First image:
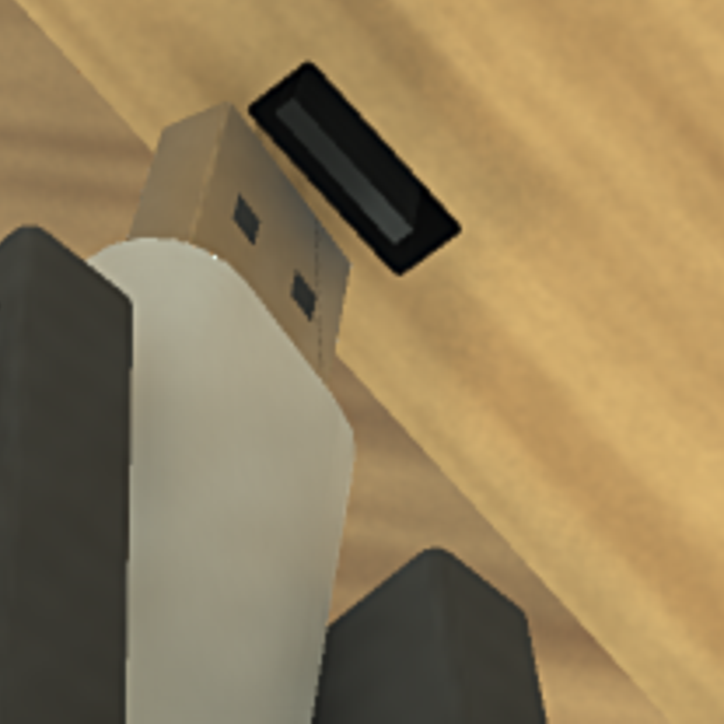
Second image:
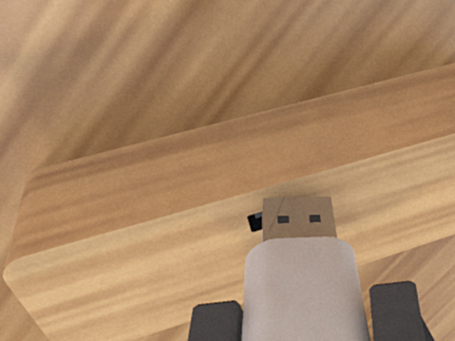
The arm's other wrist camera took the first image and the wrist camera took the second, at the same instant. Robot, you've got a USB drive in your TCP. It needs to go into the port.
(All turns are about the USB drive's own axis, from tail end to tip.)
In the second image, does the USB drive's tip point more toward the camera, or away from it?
Away
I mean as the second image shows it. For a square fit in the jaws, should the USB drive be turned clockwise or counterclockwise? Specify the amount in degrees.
11 degrees counterclockwise
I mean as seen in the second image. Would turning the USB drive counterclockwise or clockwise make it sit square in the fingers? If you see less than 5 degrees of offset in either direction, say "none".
Counterclockwise
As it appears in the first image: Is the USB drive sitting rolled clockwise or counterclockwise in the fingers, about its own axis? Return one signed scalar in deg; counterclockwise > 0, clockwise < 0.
-11
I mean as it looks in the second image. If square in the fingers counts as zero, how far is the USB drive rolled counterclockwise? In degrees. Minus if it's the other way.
-11
